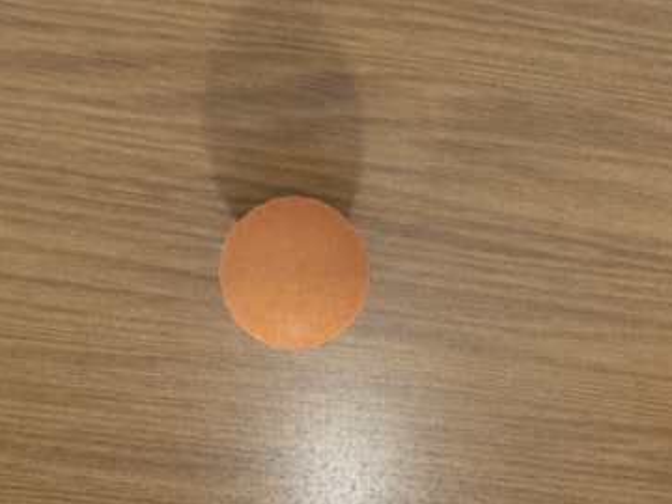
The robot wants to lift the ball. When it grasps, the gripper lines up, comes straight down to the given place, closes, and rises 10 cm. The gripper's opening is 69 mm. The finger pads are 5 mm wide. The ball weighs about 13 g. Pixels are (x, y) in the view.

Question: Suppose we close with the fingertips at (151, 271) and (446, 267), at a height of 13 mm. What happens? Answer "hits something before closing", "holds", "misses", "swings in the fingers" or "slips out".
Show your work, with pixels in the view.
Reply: Way in: clear.
The fingers overlap it by 21 mm from their tips.
Width at the pads: 33 mm
Once gripped, the pads press on it head-on.
Weight: about 13 g
Center of mass: (294, 273), 1 mm horizontally from the middle of where it's gripped
The pads can hold that.
Answer: holds
